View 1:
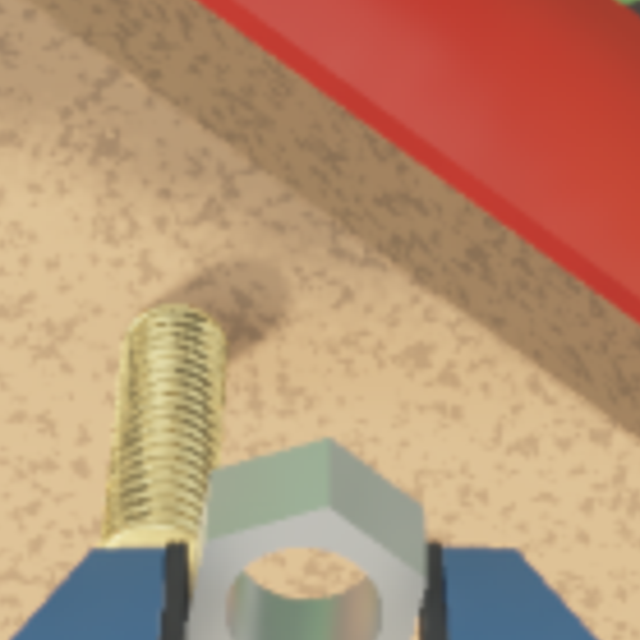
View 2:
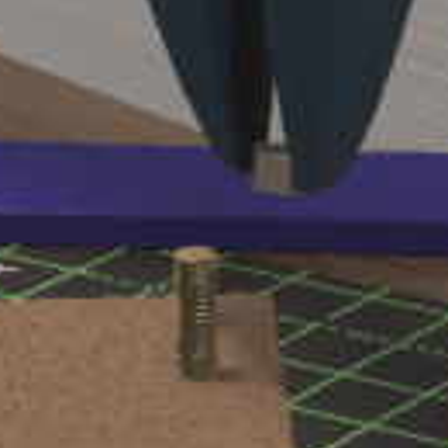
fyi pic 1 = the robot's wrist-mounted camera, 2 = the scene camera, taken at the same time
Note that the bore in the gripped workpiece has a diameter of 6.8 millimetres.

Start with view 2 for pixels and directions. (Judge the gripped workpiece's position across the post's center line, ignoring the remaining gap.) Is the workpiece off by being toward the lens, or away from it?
Away from the lens, 2 mm.
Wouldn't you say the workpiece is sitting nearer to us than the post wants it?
No
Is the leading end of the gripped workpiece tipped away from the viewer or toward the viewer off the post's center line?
Toward
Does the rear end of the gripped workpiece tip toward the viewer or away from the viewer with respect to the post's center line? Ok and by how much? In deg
Away, 3°
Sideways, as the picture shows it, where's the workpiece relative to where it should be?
Too far right
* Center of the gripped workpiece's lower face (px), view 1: (306,535)
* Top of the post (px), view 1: (156,571)
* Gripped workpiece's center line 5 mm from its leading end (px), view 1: (303,612)
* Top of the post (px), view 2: (195,253)
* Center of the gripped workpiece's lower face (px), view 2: (288,186)
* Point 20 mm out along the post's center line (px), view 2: (193,112)
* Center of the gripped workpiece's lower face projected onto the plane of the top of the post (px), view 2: (288,248)
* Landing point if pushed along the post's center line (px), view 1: (308,402)
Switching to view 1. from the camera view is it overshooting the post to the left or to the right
to the right
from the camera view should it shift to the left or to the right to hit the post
to the left
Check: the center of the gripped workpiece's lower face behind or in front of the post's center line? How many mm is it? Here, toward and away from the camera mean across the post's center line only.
In front, 11 mm
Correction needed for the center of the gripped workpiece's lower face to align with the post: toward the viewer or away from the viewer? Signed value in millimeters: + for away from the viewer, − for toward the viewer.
11
